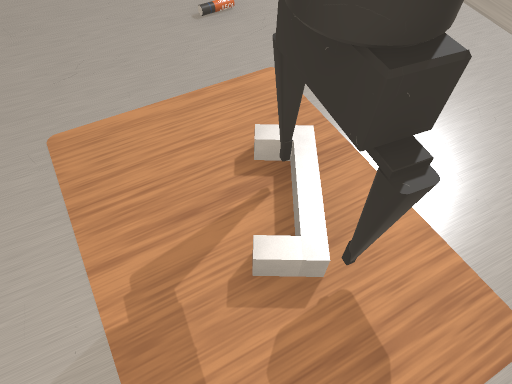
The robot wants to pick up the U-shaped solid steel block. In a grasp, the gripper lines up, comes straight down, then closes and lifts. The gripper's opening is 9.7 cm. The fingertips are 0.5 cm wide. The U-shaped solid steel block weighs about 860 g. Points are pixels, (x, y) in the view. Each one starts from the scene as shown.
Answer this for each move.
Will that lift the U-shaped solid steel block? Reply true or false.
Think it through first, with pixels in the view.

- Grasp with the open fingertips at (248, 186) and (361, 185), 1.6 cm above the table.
Way in: clear.
The fingers overlap it by 1.2 cm from their tips.
Width at the pads: 1.9 cm
Once gripped, the pads press on it head-on.
Weight: about 860 g
Center of mass: (295, 193), 1.1 cm horizontally from the middle of where it's gripped
The pads can hold that.
Answer: true

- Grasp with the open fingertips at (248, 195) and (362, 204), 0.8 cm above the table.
Way in: clear.
The fingers overlap it by 2.0 cm from their tips.
Width at the pads: 1.9 cm
Once gripped, the pads press on it head-on.
Weight: about 860 g
Center of mass: (295, 193), 0.9 cm horizontally from the middle of where it's gripped
The pads can hold that.
Answer: true

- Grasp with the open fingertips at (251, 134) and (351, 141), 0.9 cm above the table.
Way in: clear.
The fingers overlap it by 1.9 cm from their tips.
They meet a corner or a slope.
That's too steep for friction to hold.
Answer: false
